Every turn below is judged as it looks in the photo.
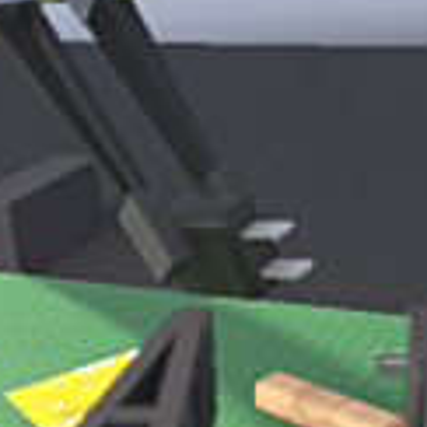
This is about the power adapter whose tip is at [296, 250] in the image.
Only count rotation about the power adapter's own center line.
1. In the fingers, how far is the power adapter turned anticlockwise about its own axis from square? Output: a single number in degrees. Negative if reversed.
17
